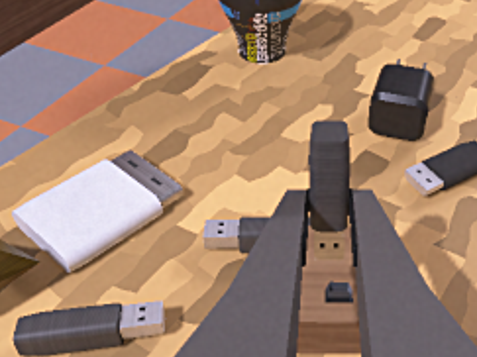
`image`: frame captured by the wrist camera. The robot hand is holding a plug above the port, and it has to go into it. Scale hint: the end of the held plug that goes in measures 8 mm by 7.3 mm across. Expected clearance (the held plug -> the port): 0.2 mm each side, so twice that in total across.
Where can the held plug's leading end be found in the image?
[329, 251]

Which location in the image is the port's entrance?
[338, 292]

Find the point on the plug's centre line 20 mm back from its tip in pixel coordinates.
[329, 195]

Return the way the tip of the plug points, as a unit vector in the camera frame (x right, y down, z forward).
[-0.03, 0.83, 0.55]

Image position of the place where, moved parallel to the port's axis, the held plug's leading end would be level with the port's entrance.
[326, 298]

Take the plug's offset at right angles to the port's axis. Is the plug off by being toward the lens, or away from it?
Toward the lens, 2.6 mm.

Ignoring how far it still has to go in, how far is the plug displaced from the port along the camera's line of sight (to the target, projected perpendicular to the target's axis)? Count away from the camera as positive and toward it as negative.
-2.6 mm

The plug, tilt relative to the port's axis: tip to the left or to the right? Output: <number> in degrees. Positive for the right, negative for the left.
2

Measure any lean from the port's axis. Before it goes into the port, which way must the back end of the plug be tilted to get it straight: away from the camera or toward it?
The back end must be tilted 5° toward the camera.

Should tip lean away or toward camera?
away

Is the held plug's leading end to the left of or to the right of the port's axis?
left
